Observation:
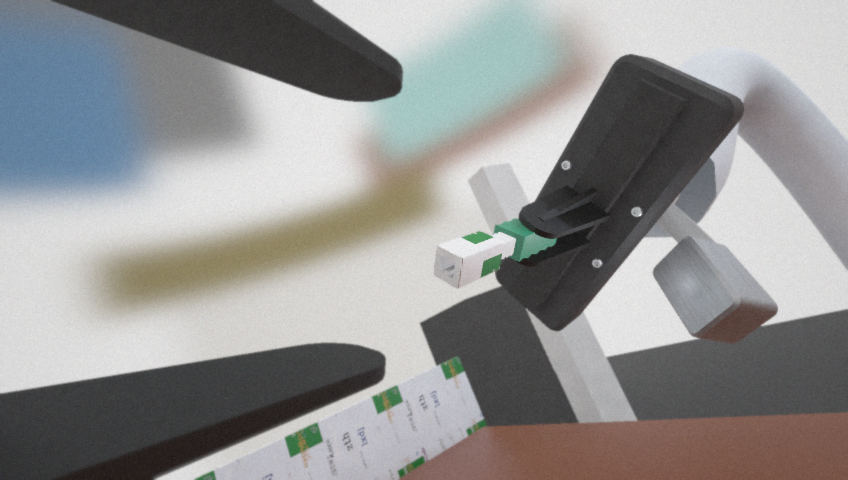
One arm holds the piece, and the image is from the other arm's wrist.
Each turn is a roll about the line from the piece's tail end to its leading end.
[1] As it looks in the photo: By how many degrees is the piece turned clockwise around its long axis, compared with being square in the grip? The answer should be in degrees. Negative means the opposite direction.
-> -17.4
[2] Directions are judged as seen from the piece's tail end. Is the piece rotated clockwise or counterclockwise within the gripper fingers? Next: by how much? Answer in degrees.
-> Clockwise, 17.4 deg
